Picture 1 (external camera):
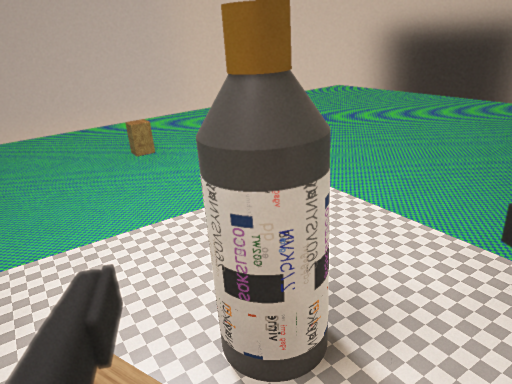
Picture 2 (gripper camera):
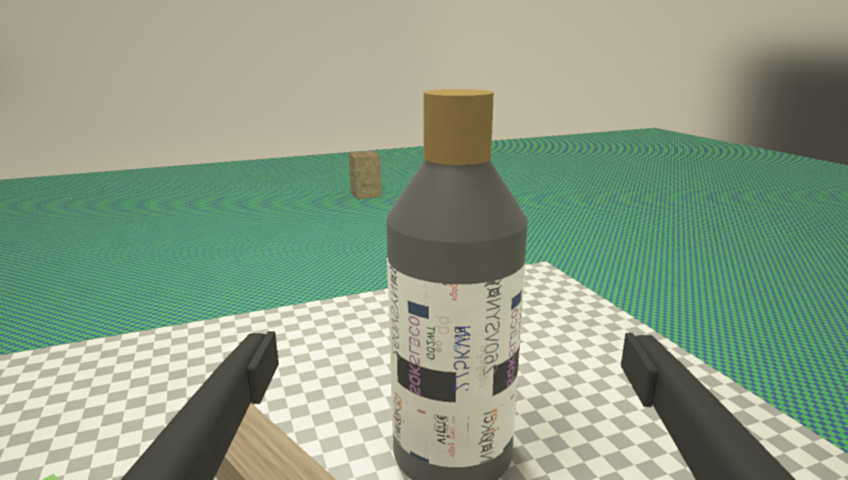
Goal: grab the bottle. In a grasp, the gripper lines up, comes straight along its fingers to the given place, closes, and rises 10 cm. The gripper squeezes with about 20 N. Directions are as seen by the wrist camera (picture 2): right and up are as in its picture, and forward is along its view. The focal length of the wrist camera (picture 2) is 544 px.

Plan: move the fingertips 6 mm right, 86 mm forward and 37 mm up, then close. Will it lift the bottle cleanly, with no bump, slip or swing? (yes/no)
yes
